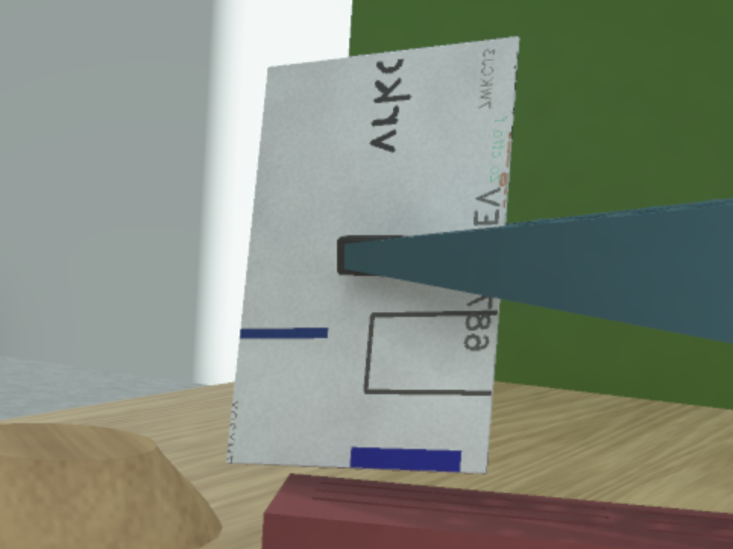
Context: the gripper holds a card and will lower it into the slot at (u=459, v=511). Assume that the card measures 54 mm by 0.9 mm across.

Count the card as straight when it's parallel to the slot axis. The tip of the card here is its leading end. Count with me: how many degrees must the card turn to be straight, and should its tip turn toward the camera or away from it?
18.2 degrees, away from the camera.
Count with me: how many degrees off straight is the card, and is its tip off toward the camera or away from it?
18.2 degrees, toward the camera.
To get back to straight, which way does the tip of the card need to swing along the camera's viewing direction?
Away from the camera
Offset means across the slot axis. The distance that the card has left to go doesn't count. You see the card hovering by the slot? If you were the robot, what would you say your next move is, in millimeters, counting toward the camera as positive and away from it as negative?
+7.1 mm
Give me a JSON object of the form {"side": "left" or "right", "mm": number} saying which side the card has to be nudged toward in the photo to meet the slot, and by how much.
{"side": "right", "mm": 21.0}
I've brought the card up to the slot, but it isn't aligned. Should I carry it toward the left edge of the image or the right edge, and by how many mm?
The right edge, 21.0 mm
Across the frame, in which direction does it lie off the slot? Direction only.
left
